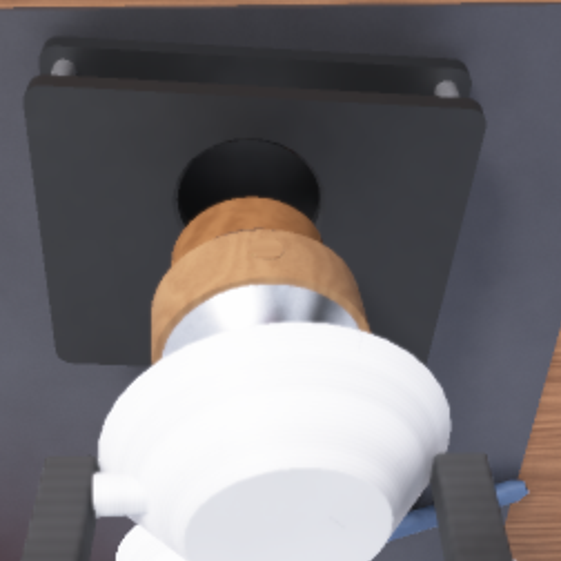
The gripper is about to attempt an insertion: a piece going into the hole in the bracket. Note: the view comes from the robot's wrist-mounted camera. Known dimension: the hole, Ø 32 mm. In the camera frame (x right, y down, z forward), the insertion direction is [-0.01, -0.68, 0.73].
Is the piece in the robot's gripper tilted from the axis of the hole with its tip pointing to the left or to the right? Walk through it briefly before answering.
Tip at (248, 258)
50 mm back along its center line: (274, 440)
If it were straight, that would be at (245, 441)
The difference has a component of 29.6 px to the right
At about 5.98 px/mm, that's 29.6 / 5.98 = 4.9 mm
Its tail end leans asin(4.9 / 50) = 6° that way, so its tip points to the left
Answer: left

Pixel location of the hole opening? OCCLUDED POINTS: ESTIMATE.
(249, 206)

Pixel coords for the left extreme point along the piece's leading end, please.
(175, 261)

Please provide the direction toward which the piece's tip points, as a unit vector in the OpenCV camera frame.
[-0.11, -0.68, 0.73]

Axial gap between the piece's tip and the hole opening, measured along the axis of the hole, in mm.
18.8 mm

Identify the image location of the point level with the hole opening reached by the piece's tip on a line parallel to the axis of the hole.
(248, 206)
